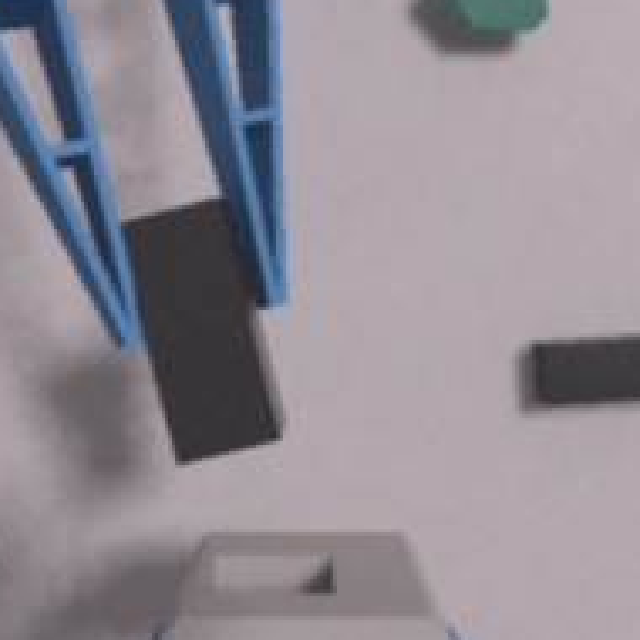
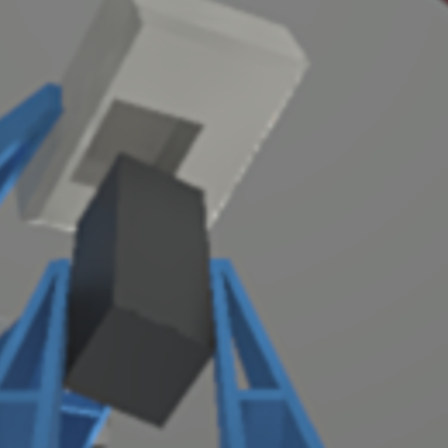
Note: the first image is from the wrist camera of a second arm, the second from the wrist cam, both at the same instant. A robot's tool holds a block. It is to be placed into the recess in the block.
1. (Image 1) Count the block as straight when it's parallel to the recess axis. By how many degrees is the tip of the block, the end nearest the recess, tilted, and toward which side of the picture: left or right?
14.4° to the right

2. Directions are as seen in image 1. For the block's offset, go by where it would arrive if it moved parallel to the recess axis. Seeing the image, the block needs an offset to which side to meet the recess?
The right

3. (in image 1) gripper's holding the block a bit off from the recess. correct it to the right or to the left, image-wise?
to the right

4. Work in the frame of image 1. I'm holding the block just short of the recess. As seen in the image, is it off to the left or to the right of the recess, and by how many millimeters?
To the left, 6 mm

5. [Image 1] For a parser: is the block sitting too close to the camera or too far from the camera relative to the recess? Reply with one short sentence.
It is too far from the camera.
